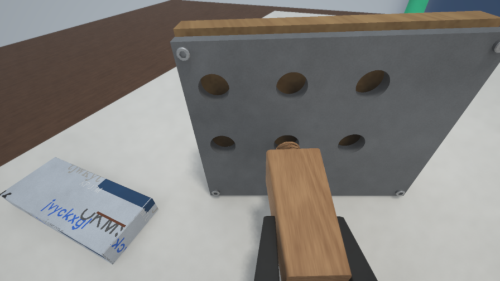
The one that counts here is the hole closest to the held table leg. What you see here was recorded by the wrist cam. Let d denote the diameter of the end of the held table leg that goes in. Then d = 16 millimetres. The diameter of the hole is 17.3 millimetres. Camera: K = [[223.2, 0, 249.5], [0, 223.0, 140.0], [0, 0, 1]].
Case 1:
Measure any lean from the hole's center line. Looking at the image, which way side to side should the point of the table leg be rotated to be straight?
Right
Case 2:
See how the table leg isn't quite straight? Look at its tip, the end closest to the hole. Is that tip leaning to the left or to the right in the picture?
Left
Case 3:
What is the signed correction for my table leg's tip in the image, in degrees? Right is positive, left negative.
2°
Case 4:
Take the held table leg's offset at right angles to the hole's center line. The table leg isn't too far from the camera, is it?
No, it isn't.
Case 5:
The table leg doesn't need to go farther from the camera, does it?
Yes, it does.
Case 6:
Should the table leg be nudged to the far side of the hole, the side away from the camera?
Yes
